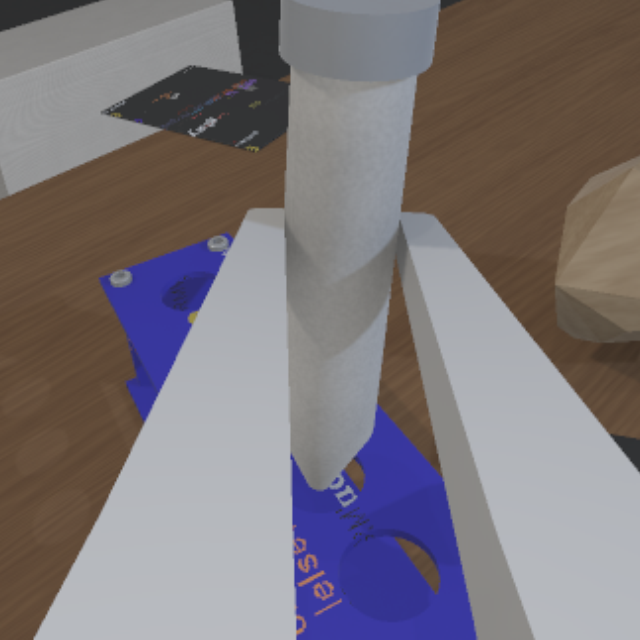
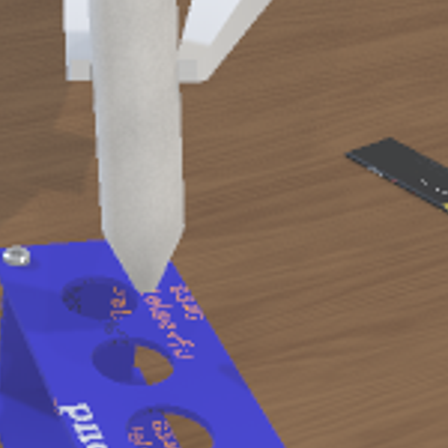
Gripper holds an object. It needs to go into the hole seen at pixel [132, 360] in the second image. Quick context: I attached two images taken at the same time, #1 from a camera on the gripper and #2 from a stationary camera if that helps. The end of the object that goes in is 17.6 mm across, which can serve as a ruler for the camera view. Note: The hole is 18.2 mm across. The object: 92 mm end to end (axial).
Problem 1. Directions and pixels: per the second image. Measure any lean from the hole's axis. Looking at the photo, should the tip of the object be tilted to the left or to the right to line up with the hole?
To the left.

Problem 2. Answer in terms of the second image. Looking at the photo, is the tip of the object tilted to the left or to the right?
To the right.

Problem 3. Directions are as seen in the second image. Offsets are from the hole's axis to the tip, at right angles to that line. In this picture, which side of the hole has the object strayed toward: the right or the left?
It has strayed toward the right.

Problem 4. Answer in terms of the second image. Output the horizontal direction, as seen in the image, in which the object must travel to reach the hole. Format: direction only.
left

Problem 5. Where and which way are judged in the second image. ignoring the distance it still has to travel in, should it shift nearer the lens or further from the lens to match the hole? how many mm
nearer the lens, 11.5 mm

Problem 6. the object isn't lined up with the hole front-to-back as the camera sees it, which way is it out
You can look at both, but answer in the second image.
back, away from the camera
